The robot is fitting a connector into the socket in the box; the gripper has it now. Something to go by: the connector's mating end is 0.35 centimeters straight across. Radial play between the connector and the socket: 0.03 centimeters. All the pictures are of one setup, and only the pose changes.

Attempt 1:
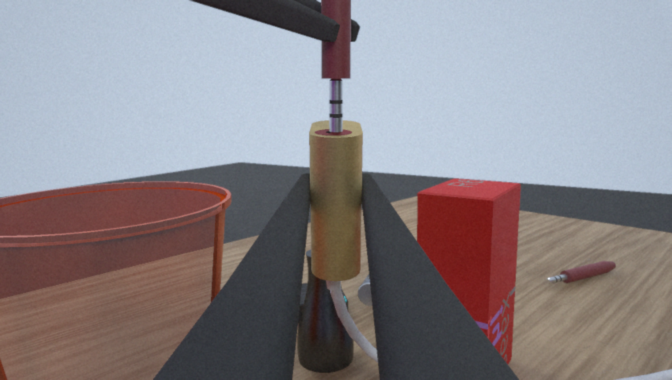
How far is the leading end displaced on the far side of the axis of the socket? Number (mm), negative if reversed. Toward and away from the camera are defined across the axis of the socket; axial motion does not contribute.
-2.5
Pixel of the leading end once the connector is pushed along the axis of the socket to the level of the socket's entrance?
x=335, y=134

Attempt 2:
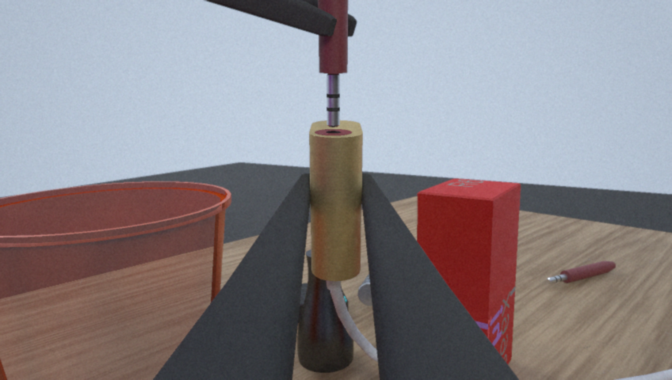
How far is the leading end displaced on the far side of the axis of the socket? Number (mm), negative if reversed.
0.0
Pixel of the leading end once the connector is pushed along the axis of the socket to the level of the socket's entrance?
x=333, y=132

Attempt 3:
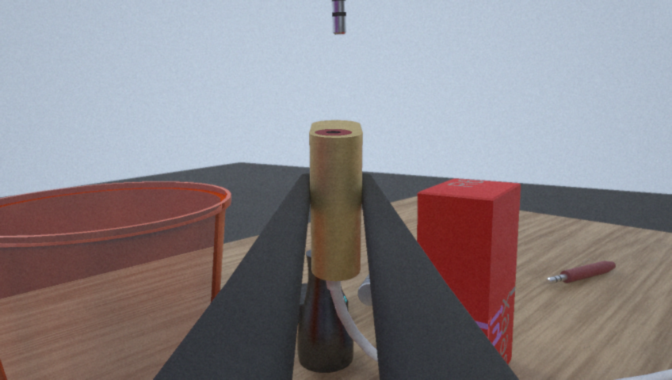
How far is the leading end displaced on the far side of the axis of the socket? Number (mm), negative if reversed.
-1.3
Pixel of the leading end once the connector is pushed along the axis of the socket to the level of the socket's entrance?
x=339, y=133

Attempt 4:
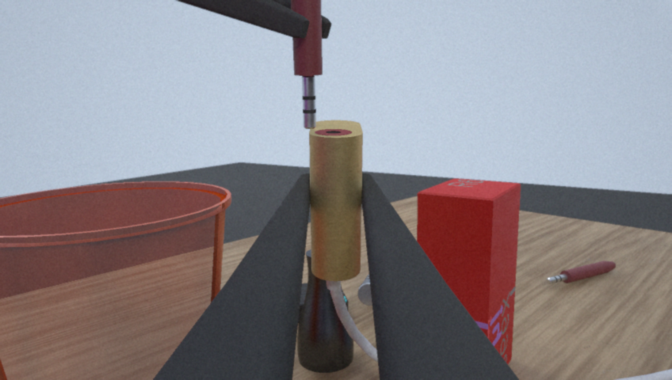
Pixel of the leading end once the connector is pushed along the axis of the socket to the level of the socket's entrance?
x=310, y=132

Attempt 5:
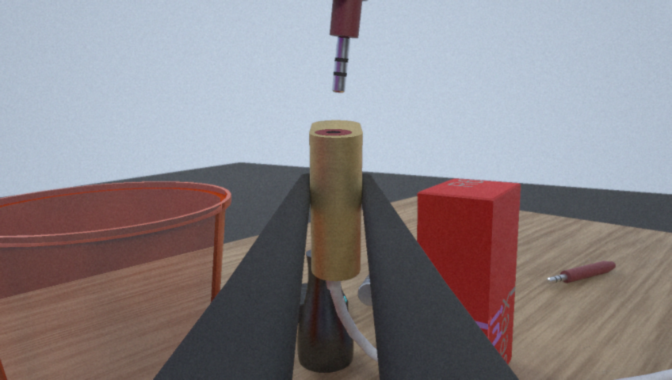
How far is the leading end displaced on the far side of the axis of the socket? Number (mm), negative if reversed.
-0.8
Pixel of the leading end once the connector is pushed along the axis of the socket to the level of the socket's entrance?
x=338, y=132

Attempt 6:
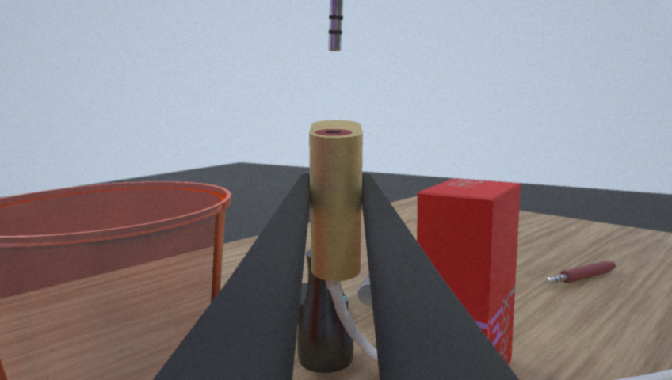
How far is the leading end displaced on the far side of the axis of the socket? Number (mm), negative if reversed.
1.3
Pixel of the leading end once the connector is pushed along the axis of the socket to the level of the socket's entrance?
x=334, y=131

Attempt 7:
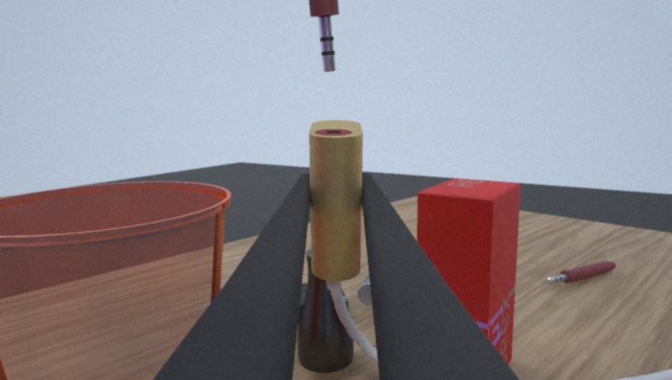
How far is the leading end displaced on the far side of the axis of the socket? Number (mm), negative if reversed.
2.8
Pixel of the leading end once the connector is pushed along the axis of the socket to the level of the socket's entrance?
x=330, y=130

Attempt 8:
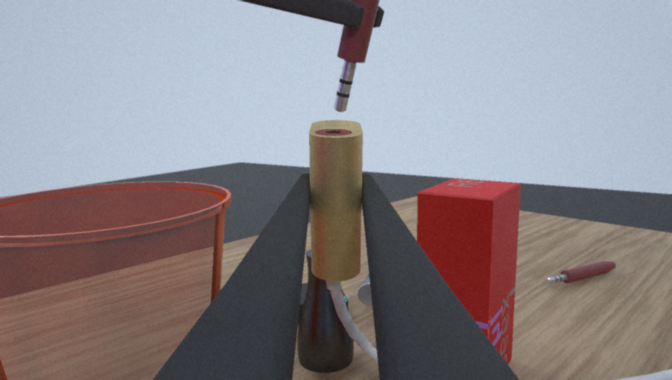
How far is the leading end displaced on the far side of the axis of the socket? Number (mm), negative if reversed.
2.8
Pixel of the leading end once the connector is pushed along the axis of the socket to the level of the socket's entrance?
x=339, y=130
